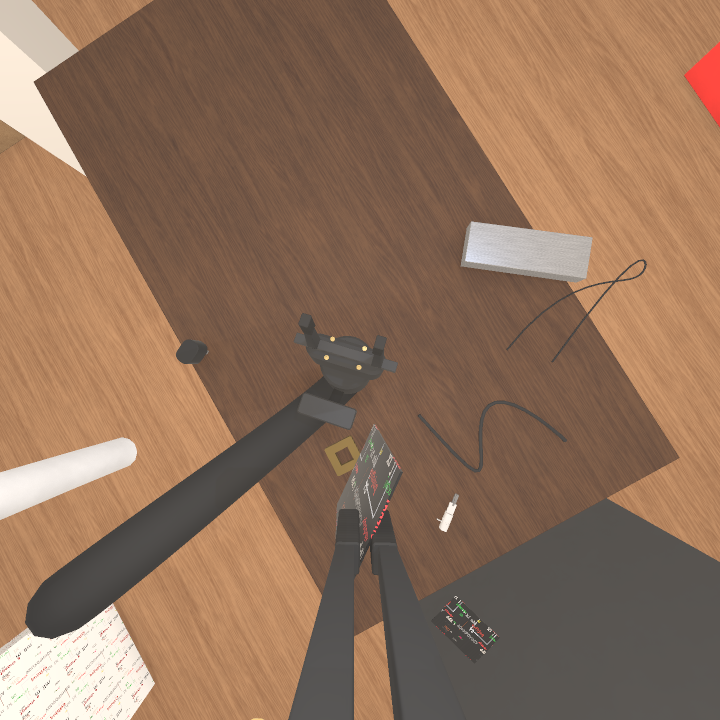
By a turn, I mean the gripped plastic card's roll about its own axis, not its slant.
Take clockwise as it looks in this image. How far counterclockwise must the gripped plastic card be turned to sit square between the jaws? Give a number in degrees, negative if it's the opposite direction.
23.9
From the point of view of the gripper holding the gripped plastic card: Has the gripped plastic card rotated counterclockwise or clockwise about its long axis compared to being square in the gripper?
clockwise
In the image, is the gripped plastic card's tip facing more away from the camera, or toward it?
away
